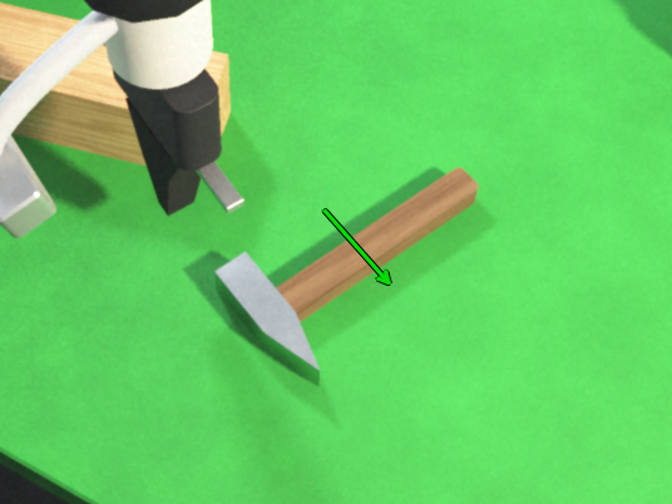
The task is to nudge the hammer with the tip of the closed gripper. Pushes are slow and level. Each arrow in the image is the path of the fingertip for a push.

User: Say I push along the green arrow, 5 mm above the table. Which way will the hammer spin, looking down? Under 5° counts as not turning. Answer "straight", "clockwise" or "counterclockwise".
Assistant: clockwise
